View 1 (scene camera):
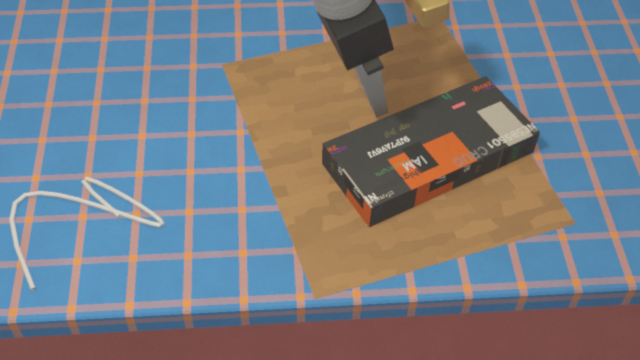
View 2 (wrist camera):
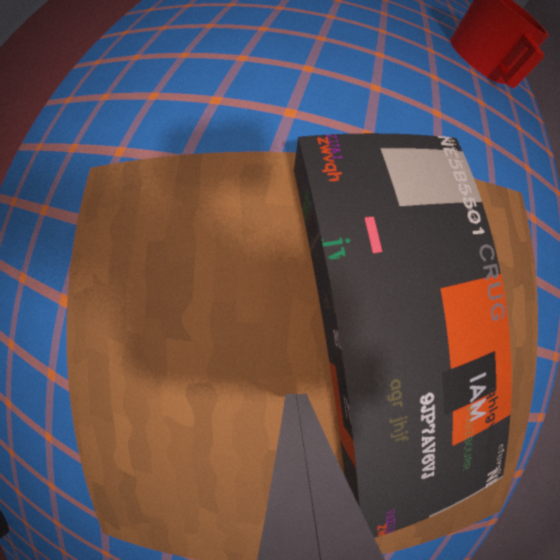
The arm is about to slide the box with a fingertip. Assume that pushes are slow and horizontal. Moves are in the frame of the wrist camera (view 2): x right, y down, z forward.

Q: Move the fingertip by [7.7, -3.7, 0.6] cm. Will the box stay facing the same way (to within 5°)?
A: Yes.

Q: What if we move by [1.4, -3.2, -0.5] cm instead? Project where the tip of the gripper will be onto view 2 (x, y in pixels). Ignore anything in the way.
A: [330, 336]
